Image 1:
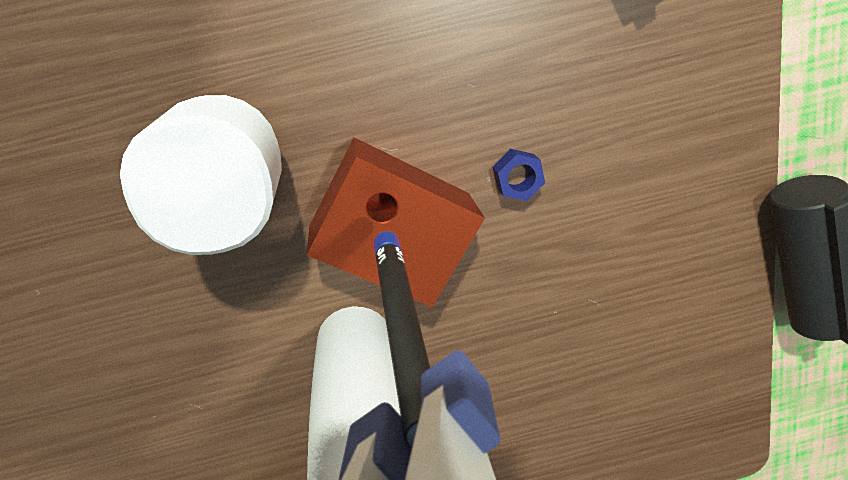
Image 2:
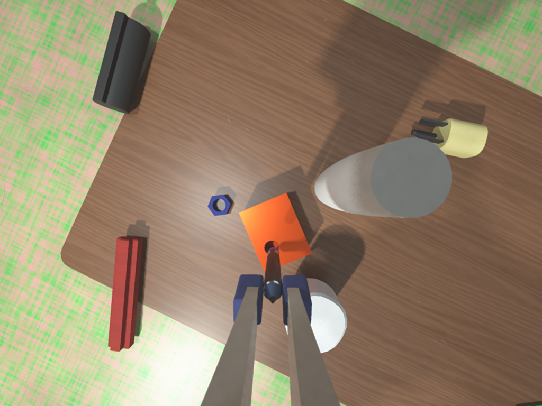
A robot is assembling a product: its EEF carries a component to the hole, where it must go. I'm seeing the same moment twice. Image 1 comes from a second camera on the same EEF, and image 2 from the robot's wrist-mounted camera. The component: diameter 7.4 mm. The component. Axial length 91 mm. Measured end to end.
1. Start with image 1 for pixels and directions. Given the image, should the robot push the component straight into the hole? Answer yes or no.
No. Swing the component's tail end 2.1 degrees nearer to the camera, pivoting on its leading end. Move the component 1 mm to the right and 2 mm nearer to the camera. Then push it straight in.
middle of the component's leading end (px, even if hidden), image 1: [386, 241]
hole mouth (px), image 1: [382, 208]
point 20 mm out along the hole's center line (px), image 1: [387, 231]
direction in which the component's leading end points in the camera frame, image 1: [-0.13, -0.41, 0.90]
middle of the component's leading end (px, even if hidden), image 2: [273, 252]
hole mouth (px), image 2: [271, 247]
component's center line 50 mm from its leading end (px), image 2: [273, 271]
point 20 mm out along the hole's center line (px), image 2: [270, 253]
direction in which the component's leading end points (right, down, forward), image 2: [0.01, 0.00, 1.00]
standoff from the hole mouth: 23 mm
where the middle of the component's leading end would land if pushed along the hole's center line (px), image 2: [274, 246]
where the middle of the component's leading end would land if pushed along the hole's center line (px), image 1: [380, 214]
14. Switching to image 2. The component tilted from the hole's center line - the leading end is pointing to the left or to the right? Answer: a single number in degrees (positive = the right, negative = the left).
-1.2
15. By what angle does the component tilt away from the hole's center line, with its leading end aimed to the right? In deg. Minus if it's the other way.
-1.2
